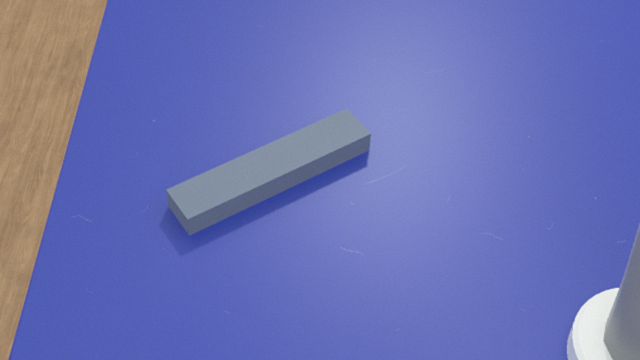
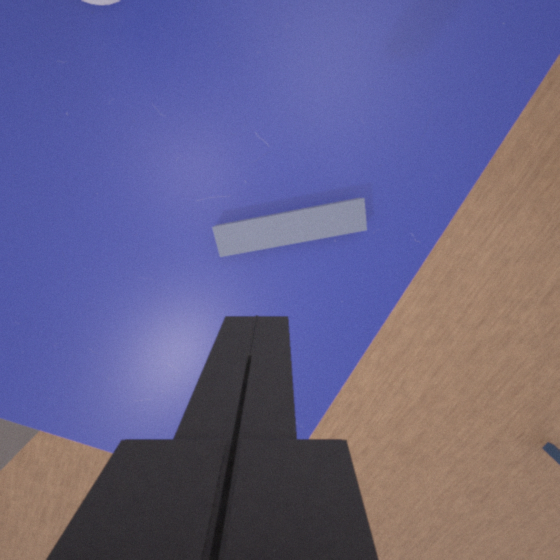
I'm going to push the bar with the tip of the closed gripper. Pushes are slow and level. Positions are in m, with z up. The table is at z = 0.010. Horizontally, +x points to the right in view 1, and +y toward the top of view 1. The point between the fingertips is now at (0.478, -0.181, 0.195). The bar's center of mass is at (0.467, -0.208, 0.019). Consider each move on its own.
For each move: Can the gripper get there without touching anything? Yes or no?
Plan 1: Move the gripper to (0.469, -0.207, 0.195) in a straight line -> Yes
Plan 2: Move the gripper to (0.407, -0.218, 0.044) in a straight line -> Yes
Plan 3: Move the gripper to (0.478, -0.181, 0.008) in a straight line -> No
